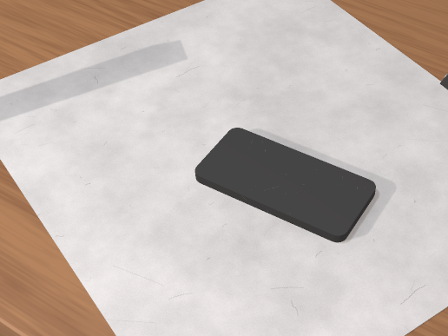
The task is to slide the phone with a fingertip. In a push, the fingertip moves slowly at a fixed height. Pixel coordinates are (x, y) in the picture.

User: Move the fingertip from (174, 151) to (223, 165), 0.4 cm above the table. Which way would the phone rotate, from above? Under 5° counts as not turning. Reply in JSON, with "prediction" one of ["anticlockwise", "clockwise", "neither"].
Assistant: {"prediction": "neither"}
